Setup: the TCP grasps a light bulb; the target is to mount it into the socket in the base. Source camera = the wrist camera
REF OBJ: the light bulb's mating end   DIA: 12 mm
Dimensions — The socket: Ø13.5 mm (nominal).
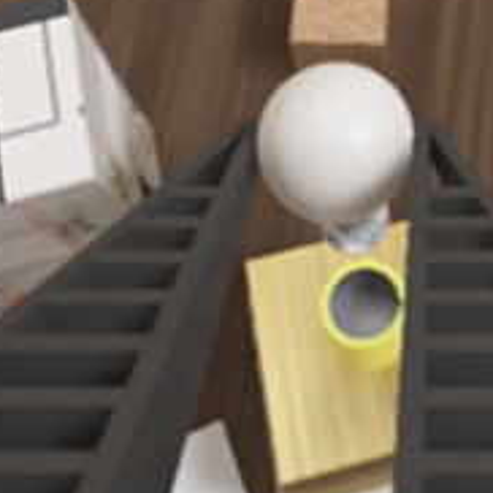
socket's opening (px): (364, 303)
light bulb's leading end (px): (355, 223)
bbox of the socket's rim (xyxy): [327, 267, 400, 340]
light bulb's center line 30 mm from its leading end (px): (332, 129)
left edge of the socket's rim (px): (328, 310)
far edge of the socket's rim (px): (358, 267)
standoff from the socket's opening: 0.0228 m
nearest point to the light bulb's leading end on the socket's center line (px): (355, 253)
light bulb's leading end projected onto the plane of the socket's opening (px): (363, 274)
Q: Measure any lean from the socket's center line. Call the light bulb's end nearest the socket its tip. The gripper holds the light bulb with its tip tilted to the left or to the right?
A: The tip is tilted to the right.
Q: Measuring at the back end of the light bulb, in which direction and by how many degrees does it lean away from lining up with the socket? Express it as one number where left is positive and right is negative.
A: +2°
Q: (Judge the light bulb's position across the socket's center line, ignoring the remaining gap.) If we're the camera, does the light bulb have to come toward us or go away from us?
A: toward us
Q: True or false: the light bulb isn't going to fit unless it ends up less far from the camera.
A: True
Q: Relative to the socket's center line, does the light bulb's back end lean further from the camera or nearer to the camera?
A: further
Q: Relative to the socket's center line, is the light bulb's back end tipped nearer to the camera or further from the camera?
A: further
